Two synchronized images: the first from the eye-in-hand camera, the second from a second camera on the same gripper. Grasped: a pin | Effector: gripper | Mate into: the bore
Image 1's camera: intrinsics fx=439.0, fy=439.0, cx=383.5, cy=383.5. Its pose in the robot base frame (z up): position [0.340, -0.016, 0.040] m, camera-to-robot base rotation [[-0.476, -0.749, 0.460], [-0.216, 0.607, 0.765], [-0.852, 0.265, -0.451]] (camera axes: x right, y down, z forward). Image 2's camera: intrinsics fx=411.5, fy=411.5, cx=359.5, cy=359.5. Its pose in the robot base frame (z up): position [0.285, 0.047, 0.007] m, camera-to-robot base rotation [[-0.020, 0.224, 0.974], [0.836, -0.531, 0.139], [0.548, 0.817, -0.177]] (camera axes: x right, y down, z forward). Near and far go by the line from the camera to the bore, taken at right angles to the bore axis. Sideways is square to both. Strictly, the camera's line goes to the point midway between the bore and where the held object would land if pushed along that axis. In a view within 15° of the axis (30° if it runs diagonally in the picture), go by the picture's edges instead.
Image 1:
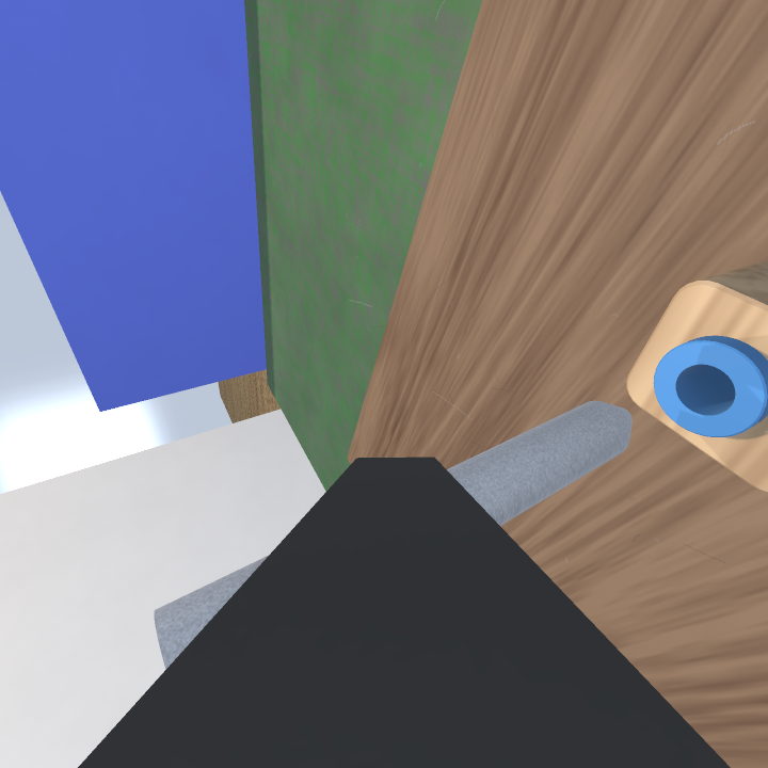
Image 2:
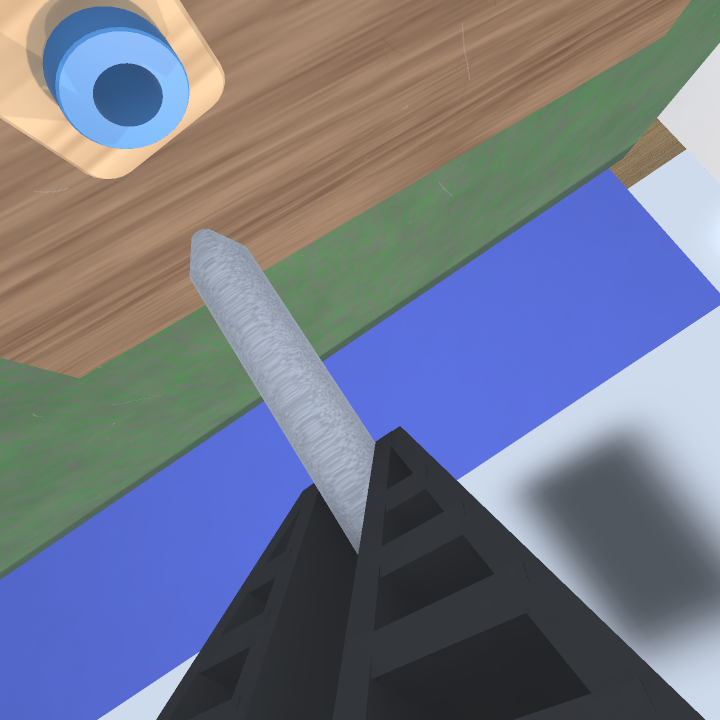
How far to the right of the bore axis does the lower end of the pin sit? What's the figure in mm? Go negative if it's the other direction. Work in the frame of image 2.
-2.4

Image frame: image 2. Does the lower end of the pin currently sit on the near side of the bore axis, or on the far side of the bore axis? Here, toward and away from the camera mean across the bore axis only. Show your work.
Image 2: tip at [202, 237], bore at [129, 97]
Image 1: tip at [622, 417], bore at [704, 390]
Let g be the gap along the axis, d the offset away from image 2's camera, and s the offset to the right in image 2
s ≈ -2.4 mm
In image 2 it looks 22.0 mm out along the axis: 0.64 g + 0.77 d + 0.01 s = 22.0
In image 1 it looks -2.6 mm across the axis (down is positive): -0.99 d + 0.16 s = -2.6
Solving: g = 31.7 mm, d = 2.2 mm
Final answer: Far side

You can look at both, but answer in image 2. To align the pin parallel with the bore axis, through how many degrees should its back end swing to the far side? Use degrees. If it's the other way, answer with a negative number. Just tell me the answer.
1
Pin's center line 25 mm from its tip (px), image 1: [537, 462]
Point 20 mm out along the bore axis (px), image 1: [655, 415]
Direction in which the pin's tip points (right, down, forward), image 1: [0.84, -0.28, 0.46]
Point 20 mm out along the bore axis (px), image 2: [179, 174]
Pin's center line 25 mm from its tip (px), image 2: [273, 348]
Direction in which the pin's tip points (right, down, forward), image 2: [-0.55, -0.81, 0.20]
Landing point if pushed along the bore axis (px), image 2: [123, 112]
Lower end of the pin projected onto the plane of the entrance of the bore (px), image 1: [704, 376]
